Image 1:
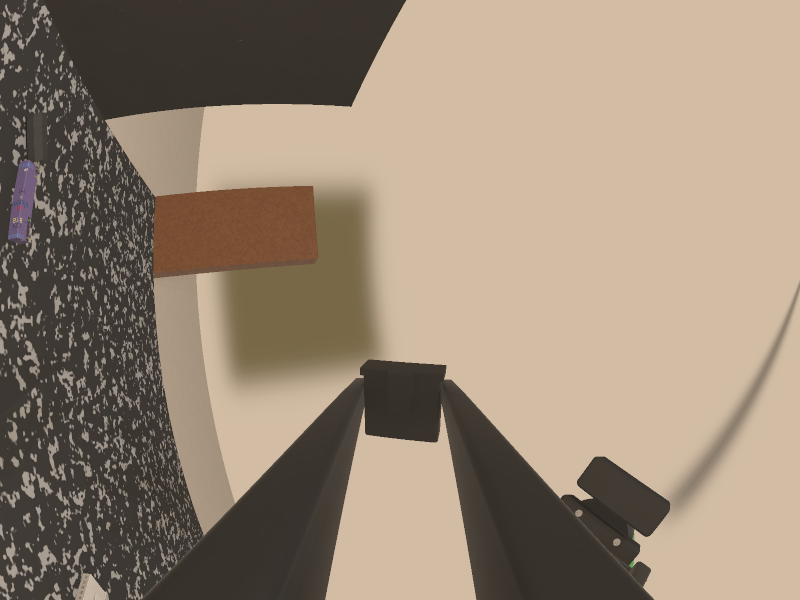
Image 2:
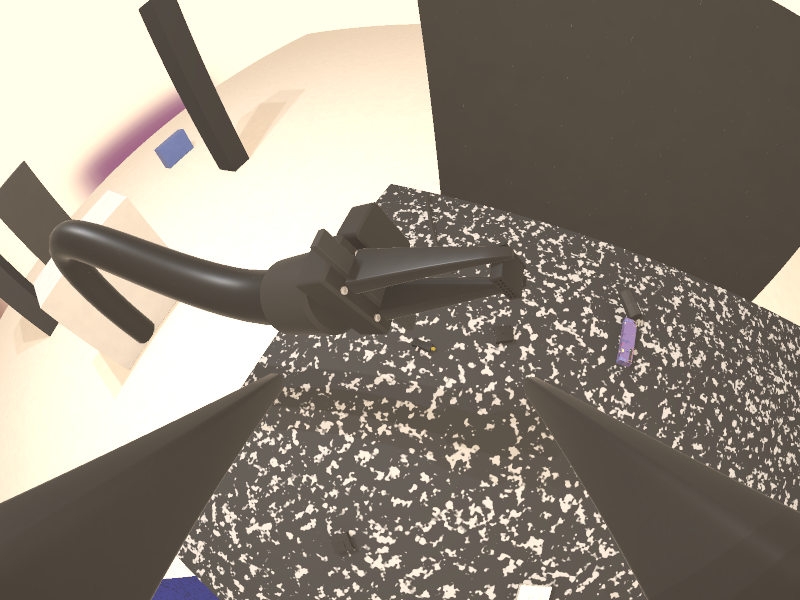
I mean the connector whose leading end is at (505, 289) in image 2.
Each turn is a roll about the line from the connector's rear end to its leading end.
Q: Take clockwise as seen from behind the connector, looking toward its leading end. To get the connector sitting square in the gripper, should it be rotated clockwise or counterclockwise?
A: Counterclockwise
